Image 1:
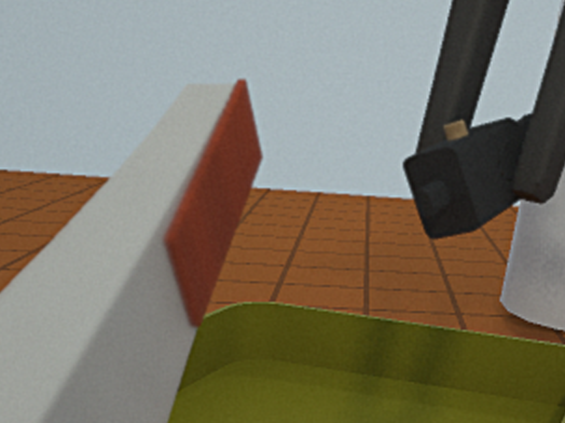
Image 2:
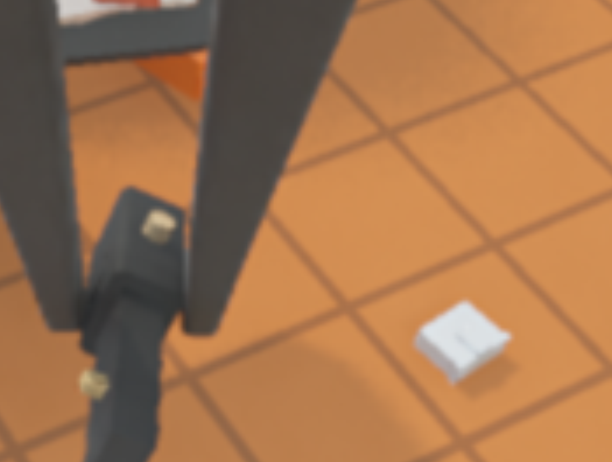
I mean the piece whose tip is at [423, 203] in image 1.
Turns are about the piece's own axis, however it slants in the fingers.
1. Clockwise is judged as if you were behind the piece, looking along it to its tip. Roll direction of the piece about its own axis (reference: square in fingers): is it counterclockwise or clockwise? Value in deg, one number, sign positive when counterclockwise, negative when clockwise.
-22.7

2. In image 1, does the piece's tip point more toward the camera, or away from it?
Toward

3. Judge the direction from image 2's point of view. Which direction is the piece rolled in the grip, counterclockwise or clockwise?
Clockwise

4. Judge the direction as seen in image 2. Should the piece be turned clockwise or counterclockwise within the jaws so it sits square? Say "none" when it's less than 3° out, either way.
Counterclockwise

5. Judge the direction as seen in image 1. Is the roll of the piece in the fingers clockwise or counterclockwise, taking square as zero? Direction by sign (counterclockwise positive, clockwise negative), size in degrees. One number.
22.7
